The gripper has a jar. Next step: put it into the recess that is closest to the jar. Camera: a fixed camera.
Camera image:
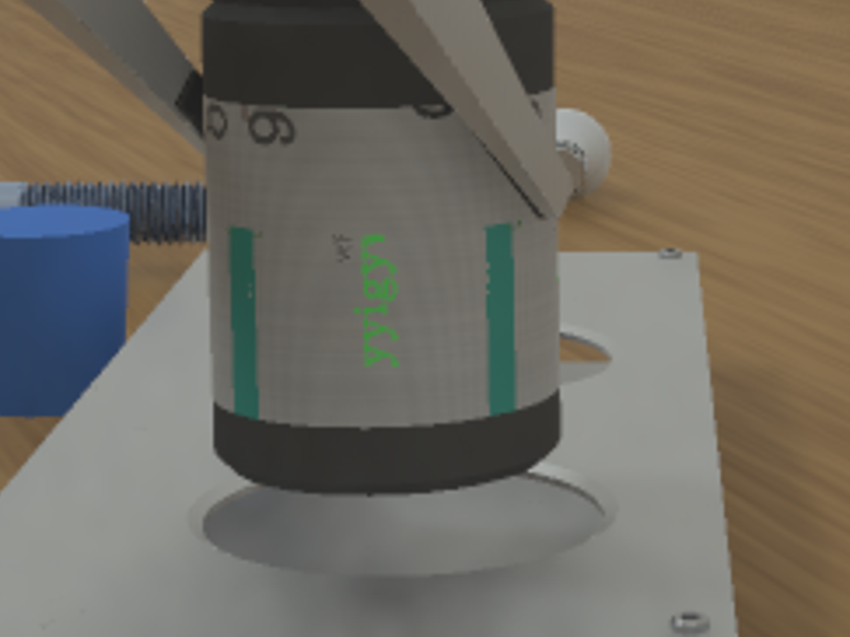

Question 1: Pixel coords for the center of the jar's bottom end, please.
x=389, y=454
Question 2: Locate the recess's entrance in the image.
x=404, y=508
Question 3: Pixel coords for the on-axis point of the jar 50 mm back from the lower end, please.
x=380, y=88
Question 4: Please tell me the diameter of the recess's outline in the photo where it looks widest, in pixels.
401 px
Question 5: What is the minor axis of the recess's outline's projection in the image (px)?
116 px
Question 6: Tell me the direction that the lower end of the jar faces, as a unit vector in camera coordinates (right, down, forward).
[0.01, 0.99, 0.11]
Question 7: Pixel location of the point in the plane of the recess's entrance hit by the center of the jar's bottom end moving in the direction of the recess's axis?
x=389, y=512
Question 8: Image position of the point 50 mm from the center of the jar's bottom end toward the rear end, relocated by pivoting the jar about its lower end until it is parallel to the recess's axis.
x=386, y=89
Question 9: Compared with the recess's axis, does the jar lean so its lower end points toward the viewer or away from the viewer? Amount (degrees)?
toward, 1 deg
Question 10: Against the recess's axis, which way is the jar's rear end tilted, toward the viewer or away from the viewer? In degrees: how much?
away, 1 deg
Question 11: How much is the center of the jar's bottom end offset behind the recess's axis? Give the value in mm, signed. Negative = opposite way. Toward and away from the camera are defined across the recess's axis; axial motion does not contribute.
-1.9
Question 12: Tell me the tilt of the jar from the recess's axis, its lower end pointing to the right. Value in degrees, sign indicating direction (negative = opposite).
+1
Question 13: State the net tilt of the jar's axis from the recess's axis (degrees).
2 deg
